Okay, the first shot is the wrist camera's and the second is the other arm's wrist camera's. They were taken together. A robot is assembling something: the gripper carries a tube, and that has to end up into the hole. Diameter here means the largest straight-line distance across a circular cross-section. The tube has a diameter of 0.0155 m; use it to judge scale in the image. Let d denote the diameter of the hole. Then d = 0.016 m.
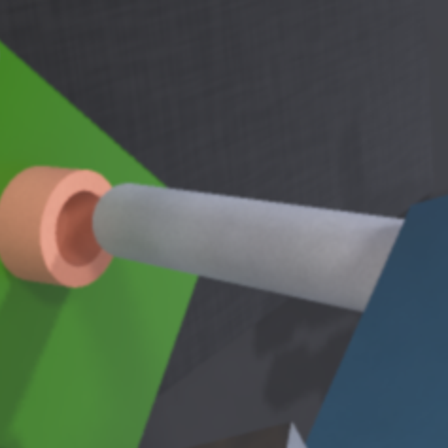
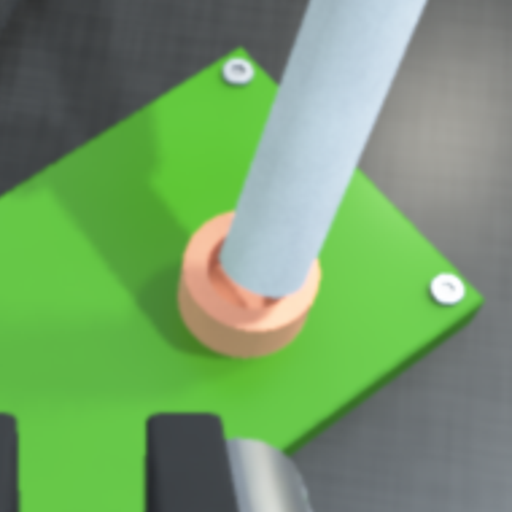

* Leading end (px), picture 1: [127, 220]
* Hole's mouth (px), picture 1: [82, 228]
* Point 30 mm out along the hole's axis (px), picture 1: [204, 243]
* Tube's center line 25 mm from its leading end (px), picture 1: [193, 232]
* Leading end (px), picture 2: [263, 266]
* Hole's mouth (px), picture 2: [251, 269]
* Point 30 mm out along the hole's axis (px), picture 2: [276, 180]
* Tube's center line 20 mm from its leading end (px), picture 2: [298, 175]
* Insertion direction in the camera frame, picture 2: [-0.02, 0.42, 0.91]
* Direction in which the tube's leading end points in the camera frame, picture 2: [-0.20, 0.70, 0.69]
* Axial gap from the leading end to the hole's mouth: 8.7 mm
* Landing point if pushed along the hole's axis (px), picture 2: [256, 288]
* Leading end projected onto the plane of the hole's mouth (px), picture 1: [93, 217]
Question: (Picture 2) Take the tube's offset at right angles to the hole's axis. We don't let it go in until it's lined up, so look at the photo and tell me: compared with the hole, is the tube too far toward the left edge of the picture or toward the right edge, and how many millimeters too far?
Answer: Toward the right edge, 1.8 mm
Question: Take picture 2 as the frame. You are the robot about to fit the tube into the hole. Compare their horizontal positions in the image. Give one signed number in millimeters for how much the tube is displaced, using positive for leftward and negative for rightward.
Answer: -1.8 mm
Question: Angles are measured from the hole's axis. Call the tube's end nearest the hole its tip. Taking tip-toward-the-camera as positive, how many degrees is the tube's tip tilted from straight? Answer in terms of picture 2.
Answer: 22 degrees
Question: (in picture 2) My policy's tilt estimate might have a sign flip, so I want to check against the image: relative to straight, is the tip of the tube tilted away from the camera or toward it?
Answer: The tip is tilted toward the camera.
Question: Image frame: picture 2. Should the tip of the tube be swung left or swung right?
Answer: It should be swung right.
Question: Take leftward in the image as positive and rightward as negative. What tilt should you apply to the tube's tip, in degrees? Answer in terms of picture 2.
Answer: -4°
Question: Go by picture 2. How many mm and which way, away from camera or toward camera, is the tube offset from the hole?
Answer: 3.6 mm toward the camera.
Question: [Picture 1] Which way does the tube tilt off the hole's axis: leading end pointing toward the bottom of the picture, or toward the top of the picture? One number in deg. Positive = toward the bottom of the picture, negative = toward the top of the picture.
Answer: -2
